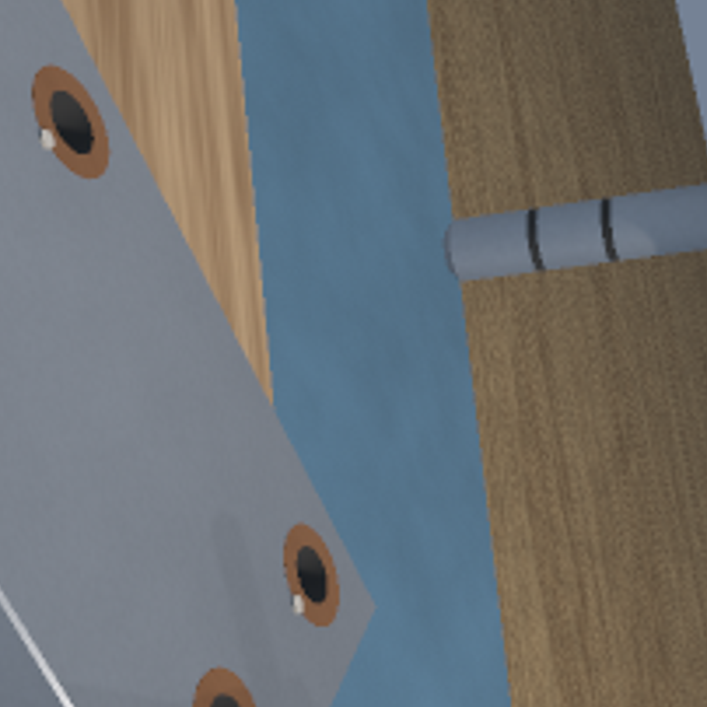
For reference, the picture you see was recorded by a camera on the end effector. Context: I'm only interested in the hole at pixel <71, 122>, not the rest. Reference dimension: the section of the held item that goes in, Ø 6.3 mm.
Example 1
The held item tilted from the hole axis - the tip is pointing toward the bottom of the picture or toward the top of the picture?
Up
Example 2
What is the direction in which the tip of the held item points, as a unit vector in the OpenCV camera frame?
[-0.96, 0.11, 0.26]
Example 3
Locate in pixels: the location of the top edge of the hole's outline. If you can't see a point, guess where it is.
x=57, y=90
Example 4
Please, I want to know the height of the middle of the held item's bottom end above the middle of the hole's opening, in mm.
31.8
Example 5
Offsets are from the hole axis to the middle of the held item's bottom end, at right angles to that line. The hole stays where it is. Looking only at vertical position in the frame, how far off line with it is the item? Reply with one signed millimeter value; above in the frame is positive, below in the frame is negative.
-26.2 mm
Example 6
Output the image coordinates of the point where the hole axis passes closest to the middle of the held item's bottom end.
x=337, y=8
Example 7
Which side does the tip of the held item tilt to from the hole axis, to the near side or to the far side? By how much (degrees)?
2° to the near side
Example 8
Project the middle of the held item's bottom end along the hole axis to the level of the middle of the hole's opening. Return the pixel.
x=191, y=343
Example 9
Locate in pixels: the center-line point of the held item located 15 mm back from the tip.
x=592, y=232
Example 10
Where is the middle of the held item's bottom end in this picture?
x=450, y=251
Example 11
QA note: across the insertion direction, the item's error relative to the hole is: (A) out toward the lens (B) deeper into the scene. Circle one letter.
B
